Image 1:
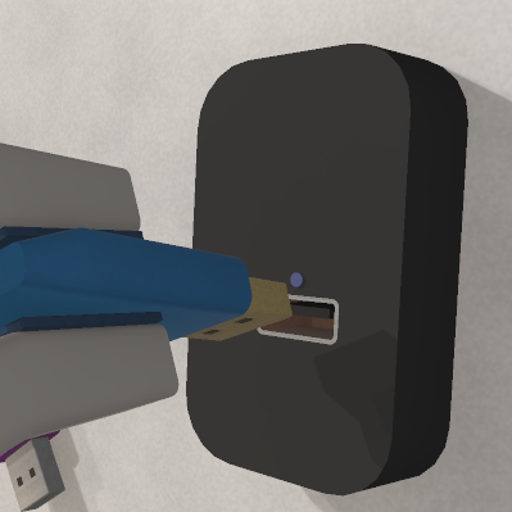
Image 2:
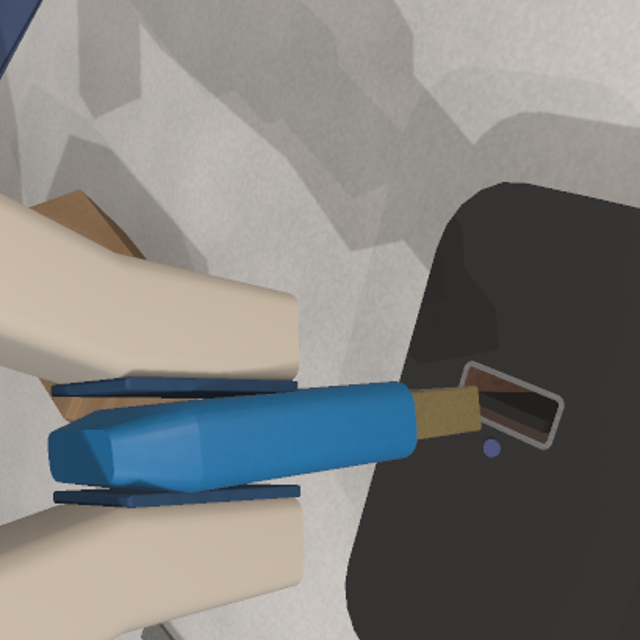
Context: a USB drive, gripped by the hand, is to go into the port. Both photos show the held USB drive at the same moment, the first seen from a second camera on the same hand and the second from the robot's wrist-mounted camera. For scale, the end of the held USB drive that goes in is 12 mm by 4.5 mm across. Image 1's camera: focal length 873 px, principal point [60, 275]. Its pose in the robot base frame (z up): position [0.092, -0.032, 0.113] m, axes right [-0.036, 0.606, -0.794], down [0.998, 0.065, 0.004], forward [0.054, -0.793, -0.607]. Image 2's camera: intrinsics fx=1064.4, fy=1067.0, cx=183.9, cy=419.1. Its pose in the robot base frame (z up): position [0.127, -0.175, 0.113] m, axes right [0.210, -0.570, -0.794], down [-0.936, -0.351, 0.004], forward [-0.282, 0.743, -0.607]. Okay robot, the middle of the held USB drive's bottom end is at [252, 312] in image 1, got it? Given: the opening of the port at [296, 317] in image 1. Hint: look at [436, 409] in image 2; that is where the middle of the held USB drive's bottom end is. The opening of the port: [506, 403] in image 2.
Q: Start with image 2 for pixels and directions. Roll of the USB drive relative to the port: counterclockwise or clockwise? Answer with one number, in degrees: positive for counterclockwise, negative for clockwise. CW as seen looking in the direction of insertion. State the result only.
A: 22

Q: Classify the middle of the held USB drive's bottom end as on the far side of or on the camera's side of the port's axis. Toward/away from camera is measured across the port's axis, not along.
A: Far side

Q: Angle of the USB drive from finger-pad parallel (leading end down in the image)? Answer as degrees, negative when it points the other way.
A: -5

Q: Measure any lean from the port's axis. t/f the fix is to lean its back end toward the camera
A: true

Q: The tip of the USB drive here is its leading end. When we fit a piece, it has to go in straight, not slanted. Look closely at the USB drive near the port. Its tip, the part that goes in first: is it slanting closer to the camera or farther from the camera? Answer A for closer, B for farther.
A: A

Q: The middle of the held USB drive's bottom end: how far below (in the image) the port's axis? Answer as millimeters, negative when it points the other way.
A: 1

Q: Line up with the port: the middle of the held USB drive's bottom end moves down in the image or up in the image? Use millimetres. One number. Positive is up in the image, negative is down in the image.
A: 1
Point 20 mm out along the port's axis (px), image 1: [195, 322]
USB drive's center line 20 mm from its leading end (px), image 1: [145, 299]
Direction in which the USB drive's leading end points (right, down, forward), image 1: [0.76, 0.11, 0.64]
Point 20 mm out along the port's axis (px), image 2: [383, 403]
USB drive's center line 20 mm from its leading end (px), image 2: [288, 429]
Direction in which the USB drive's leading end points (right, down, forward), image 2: [0.83, -0.10, 0.54]
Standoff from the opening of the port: 10 mm
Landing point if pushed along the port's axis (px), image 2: [497, 409]
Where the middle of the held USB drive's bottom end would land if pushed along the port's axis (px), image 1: [302, 310]

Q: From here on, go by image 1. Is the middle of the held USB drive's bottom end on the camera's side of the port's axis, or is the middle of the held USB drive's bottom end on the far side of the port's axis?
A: Camera's side
